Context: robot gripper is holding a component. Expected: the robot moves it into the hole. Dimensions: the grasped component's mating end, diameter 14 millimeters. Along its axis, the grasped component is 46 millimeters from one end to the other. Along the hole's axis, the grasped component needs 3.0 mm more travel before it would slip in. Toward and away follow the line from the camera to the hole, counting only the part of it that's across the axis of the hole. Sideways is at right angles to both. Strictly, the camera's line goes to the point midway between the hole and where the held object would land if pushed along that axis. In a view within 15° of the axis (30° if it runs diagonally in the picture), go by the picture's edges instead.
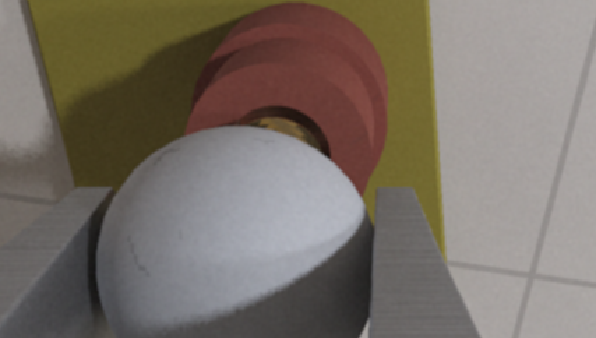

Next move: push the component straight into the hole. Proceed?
Yes. It's lined up and straight, so push it straight in.
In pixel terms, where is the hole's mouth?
(278, 156)
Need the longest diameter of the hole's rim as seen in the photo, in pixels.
107 px
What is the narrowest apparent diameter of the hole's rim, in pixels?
98 px
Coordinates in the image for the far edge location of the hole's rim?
(262, 202)
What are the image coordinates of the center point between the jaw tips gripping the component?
(251, 248)
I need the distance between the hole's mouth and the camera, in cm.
13.0 cm
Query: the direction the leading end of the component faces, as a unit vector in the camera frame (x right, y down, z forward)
[0.00, -0.46, 0.89]
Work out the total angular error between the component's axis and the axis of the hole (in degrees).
0°
